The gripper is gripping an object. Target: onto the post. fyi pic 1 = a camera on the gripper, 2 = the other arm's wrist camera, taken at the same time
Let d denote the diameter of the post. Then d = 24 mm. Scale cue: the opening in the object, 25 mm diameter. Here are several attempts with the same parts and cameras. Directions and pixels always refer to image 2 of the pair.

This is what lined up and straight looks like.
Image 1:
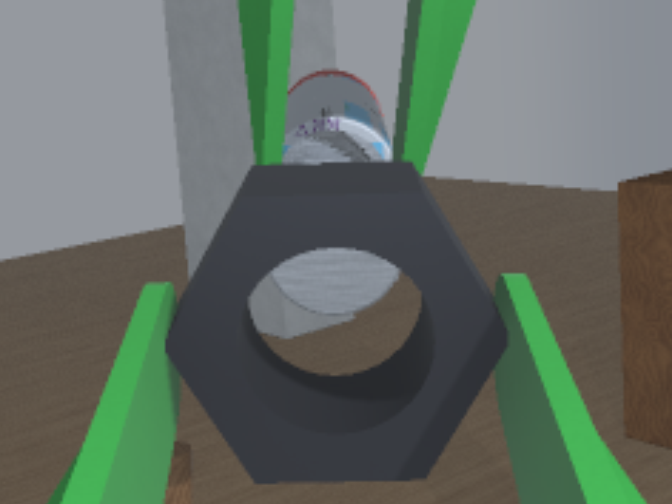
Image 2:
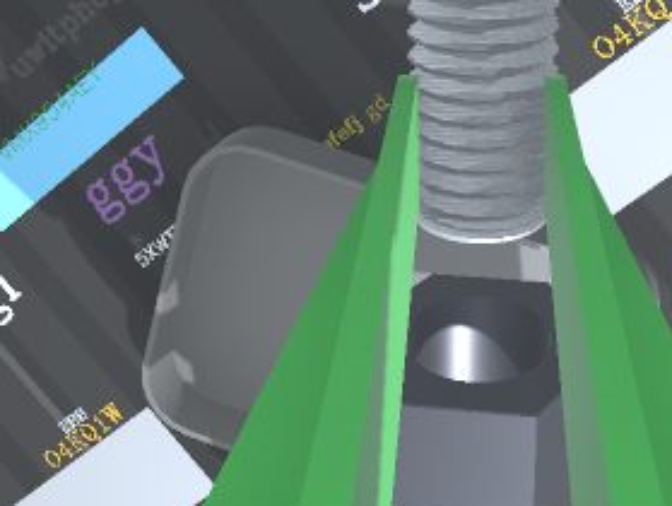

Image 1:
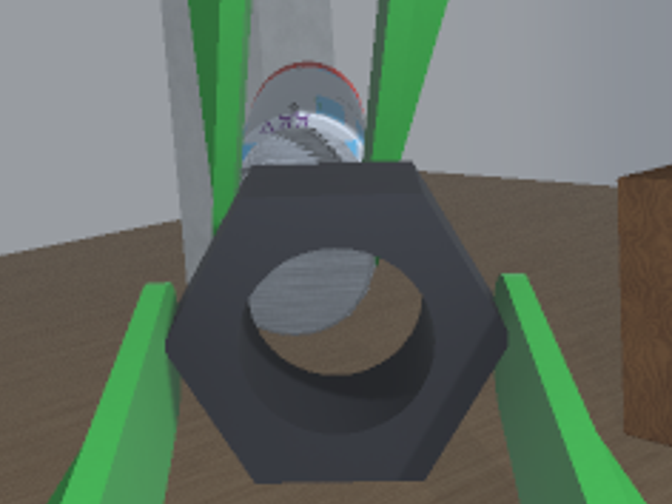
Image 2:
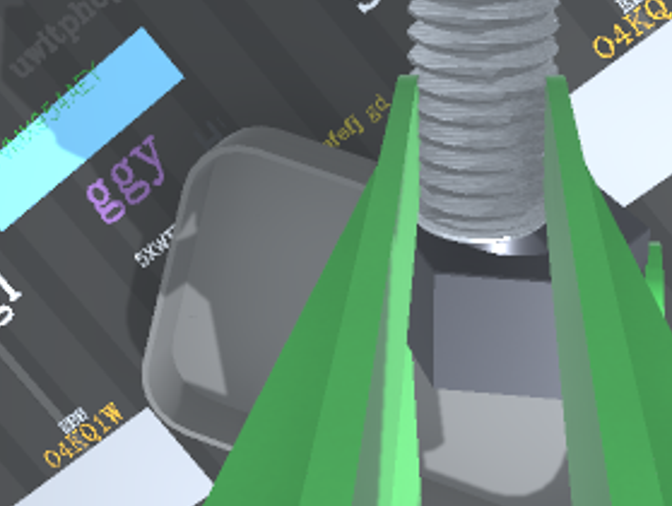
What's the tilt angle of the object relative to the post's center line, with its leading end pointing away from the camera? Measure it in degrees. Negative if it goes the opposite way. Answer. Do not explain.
0.0
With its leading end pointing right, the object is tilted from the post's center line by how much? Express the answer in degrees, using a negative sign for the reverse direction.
0.2

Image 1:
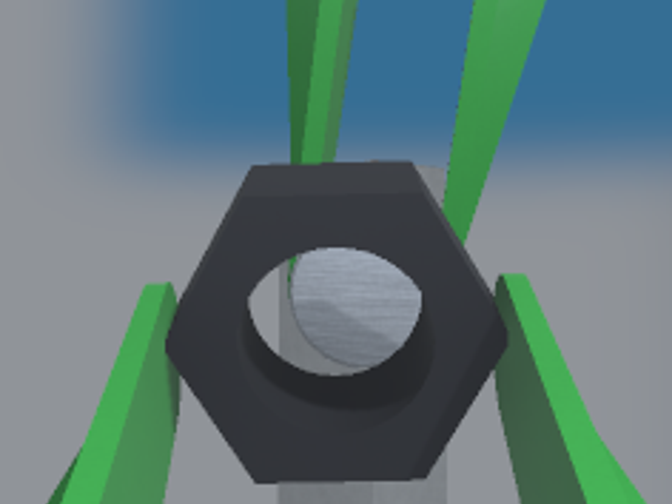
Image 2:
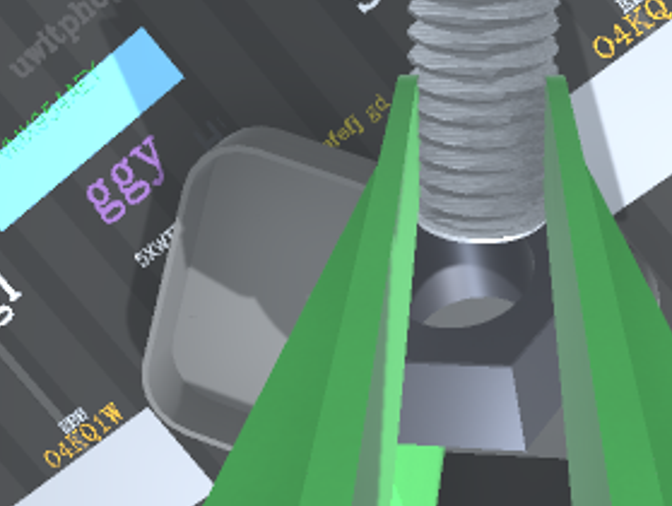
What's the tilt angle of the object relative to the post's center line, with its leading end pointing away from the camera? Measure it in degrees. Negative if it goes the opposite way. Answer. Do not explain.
-15.5
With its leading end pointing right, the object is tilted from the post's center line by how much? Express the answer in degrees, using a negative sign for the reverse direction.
-8.2
